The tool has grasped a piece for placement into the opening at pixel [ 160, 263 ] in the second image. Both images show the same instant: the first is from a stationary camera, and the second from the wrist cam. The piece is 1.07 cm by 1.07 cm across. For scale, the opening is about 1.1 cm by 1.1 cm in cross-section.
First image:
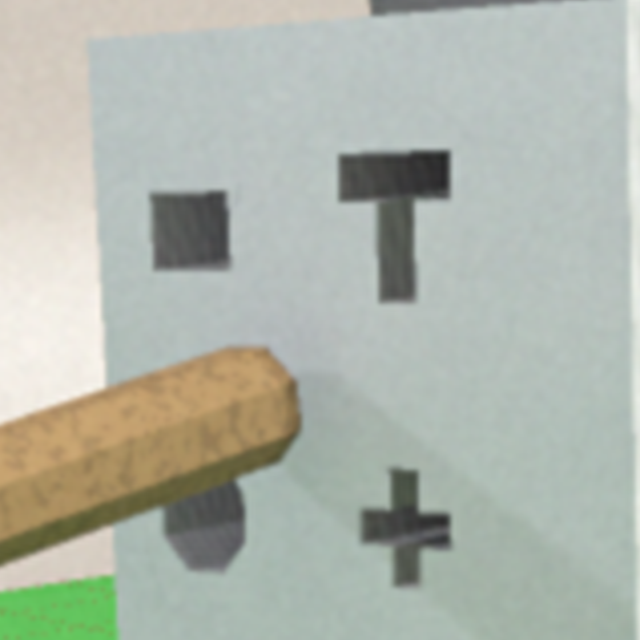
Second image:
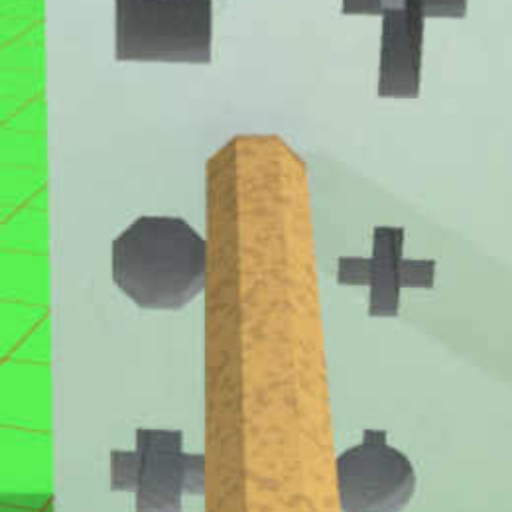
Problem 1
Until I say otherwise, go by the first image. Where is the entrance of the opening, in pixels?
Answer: [203, 514]
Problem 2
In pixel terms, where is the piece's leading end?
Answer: [260, 402]
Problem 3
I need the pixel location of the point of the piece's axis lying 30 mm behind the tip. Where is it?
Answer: [34, 482]
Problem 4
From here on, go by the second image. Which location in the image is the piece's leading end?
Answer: [255, 178]
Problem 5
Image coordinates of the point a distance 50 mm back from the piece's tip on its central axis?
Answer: [266, 421]
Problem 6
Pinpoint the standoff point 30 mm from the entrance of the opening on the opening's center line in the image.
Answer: [138, 371]
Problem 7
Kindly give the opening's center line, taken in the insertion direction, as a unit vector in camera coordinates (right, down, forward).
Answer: [0.05, -0.47, 0.88]
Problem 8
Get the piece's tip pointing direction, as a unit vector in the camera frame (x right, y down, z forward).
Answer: [0.00, -0.56, 0.83]
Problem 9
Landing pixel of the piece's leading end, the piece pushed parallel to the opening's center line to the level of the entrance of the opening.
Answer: [255, 171]
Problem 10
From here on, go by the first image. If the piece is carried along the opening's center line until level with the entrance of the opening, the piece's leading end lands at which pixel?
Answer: [277, 399]
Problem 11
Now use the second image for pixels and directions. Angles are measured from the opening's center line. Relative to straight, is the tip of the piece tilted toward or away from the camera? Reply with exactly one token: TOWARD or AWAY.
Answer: TOWARD
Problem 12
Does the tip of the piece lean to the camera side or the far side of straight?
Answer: It leans to the camera side, by 6°.
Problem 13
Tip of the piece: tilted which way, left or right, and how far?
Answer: 4° to the left
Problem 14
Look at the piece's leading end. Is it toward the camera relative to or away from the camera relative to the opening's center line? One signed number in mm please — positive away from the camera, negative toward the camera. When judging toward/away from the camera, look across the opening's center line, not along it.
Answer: -12
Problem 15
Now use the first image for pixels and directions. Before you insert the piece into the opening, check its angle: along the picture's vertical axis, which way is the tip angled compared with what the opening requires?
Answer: Up
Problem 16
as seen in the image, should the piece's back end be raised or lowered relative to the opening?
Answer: it should be raised.
